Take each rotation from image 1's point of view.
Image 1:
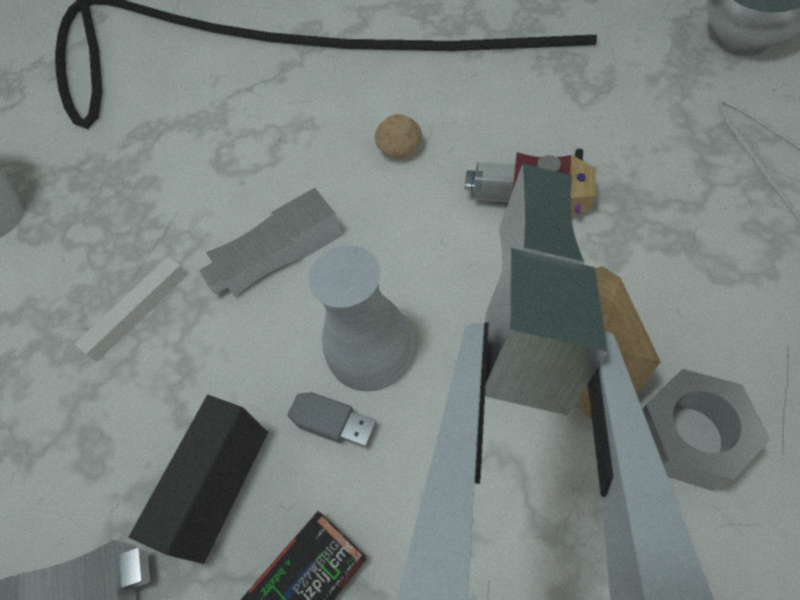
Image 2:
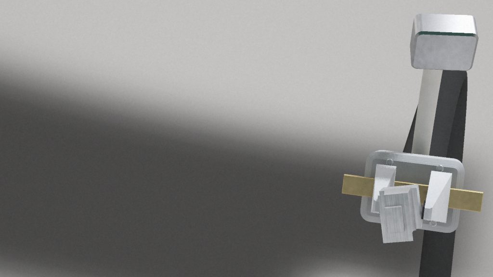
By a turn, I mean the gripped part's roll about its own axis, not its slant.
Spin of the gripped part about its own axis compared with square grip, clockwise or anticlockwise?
clockwise
